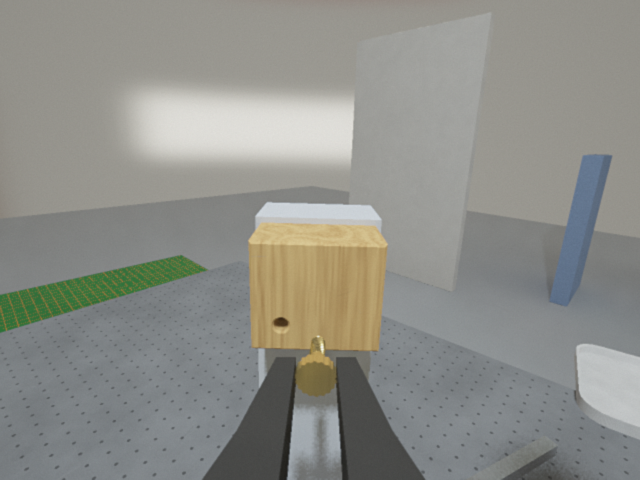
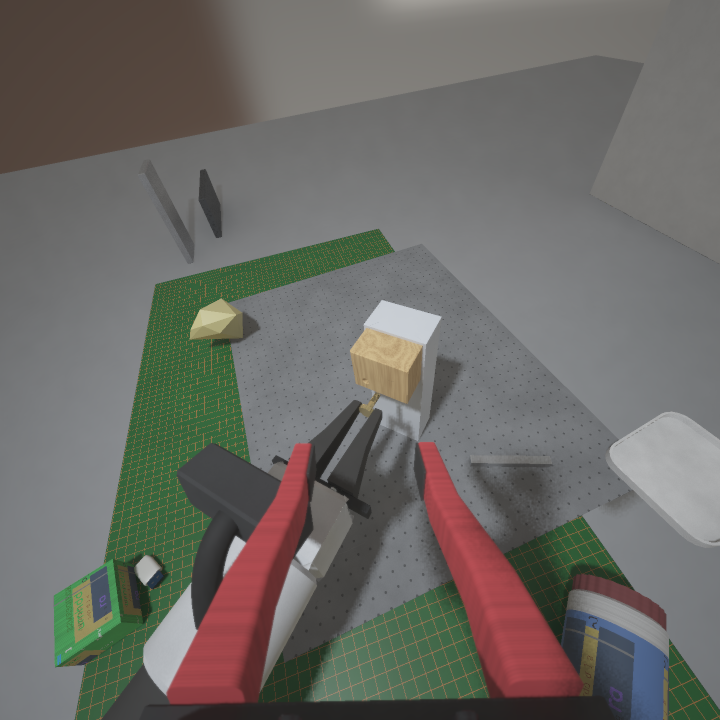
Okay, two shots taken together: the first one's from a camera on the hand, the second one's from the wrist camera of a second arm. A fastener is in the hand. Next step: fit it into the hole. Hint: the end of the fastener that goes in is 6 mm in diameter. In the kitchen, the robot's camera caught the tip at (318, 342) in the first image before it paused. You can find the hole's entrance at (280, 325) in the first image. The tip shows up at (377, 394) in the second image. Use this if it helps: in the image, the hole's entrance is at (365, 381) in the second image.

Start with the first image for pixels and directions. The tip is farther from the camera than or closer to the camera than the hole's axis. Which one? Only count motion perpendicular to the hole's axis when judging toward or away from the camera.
Farther
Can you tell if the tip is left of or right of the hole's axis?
Right
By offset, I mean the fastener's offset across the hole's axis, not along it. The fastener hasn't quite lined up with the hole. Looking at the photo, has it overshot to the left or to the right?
It has overshot to the right.
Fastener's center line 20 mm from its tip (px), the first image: (315, 375)
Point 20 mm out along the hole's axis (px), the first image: (274, 354)
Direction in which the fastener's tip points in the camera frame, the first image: [0.04, -0.28, 0.96]
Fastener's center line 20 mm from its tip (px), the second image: (366, 411)
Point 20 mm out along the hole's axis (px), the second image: (355, 397)
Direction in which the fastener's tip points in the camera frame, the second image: [0.51, -0.69, 0.51]
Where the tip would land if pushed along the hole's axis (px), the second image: (380, 389)
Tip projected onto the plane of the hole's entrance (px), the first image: (318, 333)
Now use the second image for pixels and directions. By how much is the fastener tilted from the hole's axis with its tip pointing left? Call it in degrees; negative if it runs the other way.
-2
